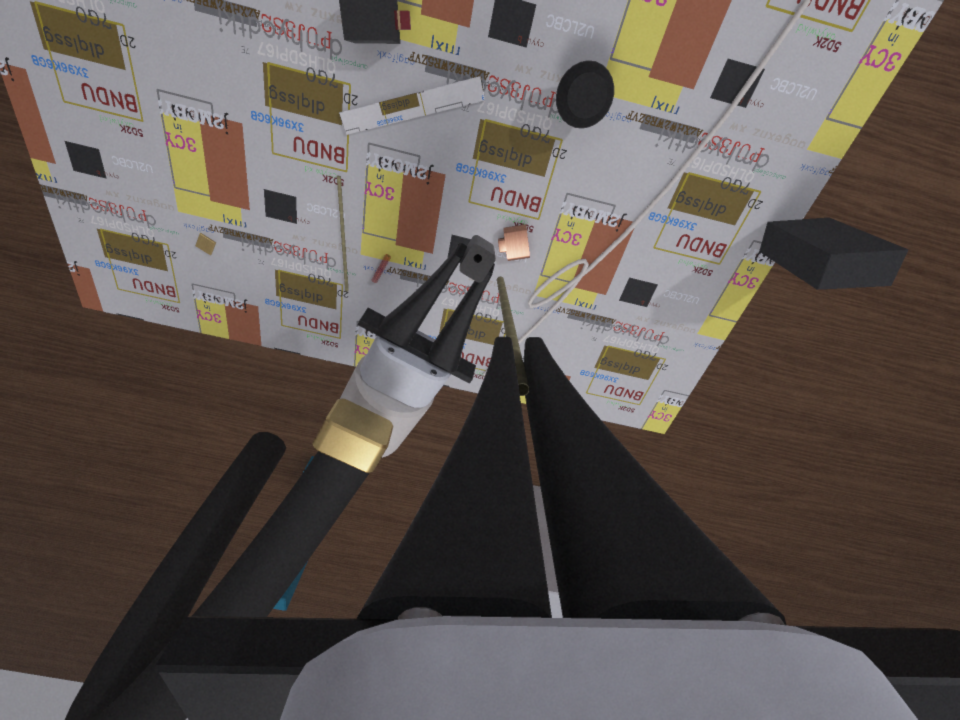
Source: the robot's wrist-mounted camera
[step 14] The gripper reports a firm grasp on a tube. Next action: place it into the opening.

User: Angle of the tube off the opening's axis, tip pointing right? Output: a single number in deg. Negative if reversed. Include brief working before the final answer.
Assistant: Tip at (500, 279)
50 mm back along its center line: (505, 307)
If it were straight, that would be at (505, 310)
The difference has a component of 0.5 px right
At about 2.3 px/mm, that's 0.5 / 2.3 = 0.2 mm
Its tail end leans asin(0.2 / 50) = 0° that way
So: 0

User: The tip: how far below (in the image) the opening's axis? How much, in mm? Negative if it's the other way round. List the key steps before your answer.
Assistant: Tip at (500, 279), opening at (477, 258)
Gap along the axis ≈ 10.0 mm
Pushed straight in, it lands at (499, 275)
Its miss has a component of 16.7 px down in the image
Scale that way ≈ 1.78 px/mm
Offset = 16.7 / 1.78 = 9.4 mm
So: 9.4

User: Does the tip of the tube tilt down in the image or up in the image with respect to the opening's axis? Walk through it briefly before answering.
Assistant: Tip at (500, 279)
50 mm back along its center line: (505, 307)
If it were straight, that would be at (505, 310)
The difference has a component of 2.9 px up in the image
At about 2.19 px/mm, that's 2.9 / 2.19 = 1.3 mm
Its tail end leans asin(1.3 / 50) = 1° that way, so its tip points down in the image
So: down
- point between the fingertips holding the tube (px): (517, 359)
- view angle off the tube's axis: 14°
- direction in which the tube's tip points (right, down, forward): [0.00, -0.41, 0.91]
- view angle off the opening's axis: 12°
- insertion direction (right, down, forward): [0.00, -0.44, 0.90]
